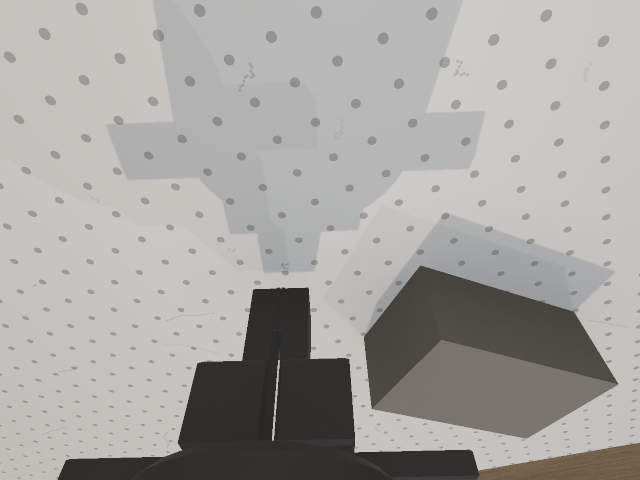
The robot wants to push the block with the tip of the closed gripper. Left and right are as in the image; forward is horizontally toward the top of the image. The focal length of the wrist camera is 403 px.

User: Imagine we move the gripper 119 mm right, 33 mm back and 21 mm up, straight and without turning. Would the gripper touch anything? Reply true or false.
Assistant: true

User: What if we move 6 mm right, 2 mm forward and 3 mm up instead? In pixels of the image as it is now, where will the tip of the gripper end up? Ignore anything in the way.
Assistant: [302, 307]

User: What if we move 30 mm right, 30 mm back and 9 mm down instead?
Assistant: [365, 333]

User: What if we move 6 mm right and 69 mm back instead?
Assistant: [305, 405]
